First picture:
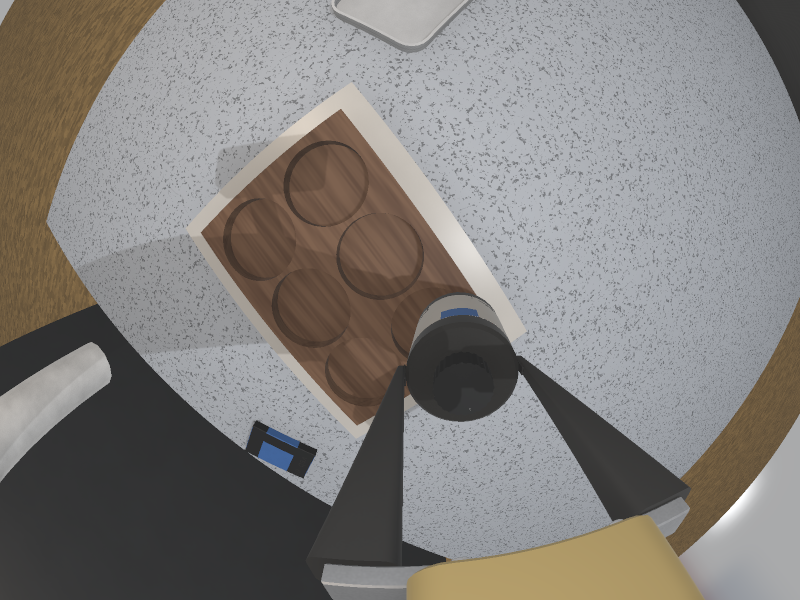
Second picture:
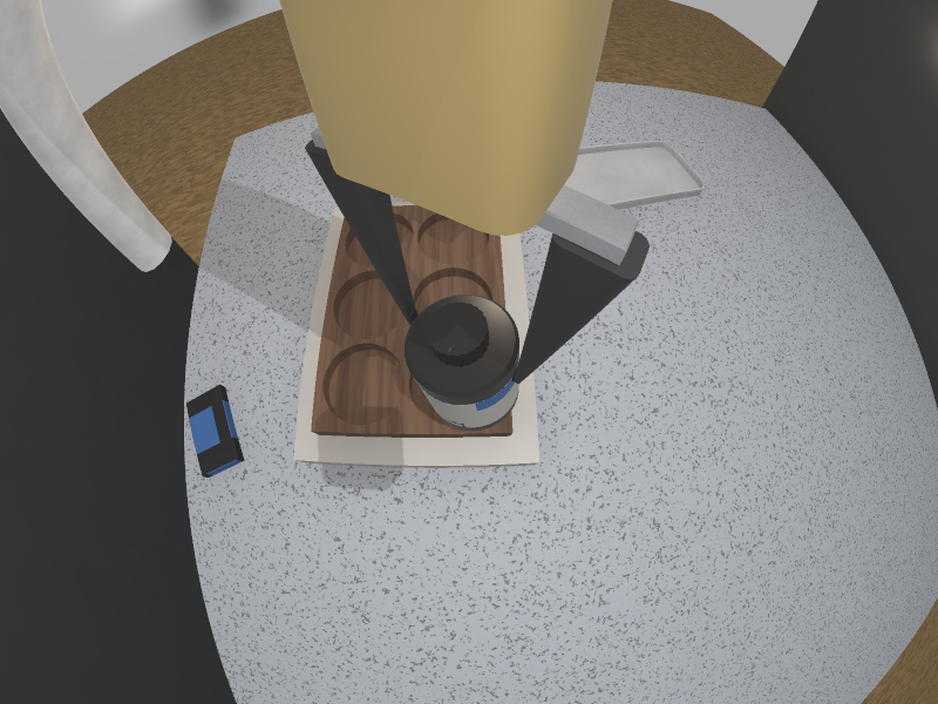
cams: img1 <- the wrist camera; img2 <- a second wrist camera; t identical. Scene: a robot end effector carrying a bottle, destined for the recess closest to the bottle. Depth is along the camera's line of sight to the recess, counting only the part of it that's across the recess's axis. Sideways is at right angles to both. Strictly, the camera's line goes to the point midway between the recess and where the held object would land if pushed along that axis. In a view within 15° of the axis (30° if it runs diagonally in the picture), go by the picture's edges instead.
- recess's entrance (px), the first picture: [432, 328]
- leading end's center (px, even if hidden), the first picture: [458, 332]
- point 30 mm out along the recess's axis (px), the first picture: [437, 344]
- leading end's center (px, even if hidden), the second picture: [474, 388]
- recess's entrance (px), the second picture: [452, 382]
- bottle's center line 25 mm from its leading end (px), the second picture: [469, 373]
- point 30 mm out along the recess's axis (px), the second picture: [450, 368]
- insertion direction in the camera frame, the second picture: [-0.02, 0.38, 0.92]
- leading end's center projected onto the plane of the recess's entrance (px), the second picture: [473, 393]
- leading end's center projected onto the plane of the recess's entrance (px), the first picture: [455, 325]
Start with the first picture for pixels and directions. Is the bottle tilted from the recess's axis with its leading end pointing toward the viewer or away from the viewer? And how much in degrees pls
4° away
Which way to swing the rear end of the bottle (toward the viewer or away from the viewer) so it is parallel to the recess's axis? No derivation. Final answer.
away
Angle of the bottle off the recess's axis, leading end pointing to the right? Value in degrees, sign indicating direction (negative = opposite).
+8
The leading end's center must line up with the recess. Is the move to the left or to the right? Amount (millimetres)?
15.9 mm left
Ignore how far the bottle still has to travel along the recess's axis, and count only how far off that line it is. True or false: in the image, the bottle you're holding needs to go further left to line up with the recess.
True
